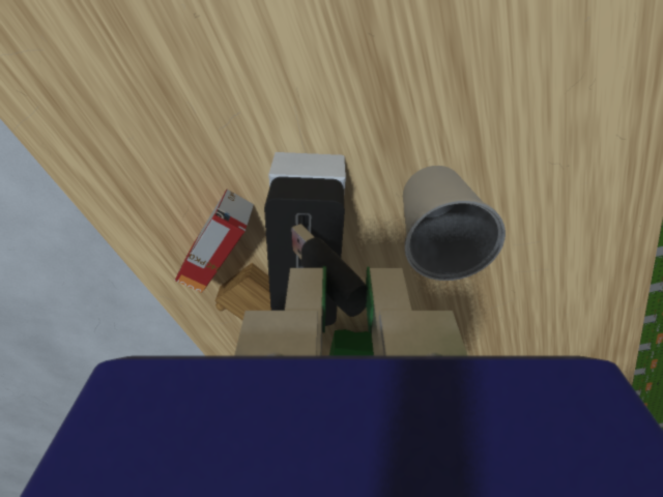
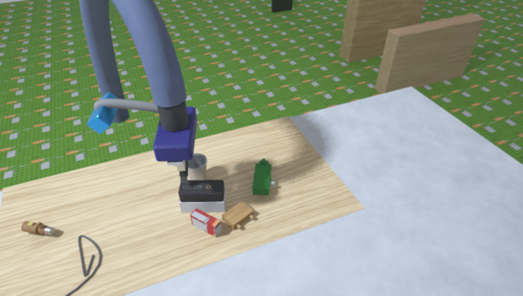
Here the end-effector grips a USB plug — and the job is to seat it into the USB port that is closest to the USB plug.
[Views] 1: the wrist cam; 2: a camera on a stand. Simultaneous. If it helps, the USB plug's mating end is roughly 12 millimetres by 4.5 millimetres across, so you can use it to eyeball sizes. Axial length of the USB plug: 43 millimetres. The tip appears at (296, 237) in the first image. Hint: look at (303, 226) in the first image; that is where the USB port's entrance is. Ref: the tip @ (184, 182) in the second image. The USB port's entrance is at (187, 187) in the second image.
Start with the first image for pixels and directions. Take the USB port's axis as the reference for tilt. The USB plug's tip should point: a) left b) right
b
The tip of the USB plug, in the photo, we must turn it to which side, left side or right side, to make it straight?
right
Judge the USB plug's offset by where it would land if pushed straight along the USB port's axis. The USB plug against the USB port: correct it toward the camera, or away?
away
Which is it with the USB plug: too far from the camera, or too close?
Too close to the camera, 2.9 mm.
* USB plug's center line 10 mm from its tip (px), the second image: (183, 177)
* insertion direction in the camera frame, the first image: [0.00, -0.60, 0.80]
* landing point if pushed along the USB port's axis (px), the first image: (299, 220)
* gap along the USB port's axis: 12.6 mm
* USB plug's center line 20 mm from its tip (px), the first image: (322, 264)
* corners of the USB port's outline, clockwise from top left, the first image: (297, 214), (309, 215), (308, 238), (298, 238)
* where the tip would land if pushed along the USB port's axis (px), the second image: (185, 187)
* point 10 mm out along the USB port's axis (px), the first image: (302, 239)
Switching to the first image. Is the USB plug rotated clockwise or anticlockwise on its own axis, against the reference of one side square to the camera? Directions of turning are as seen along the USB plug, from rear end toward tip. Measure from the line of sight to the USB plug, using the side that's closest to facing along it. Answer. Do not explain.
clockwise
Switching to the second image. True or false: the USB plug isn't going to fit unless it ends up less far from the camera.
False
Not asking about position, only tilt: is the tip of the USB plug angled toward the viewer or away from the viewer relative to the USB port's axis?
toward
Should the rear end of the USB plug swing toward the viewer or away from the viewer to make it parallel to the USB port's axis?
toward
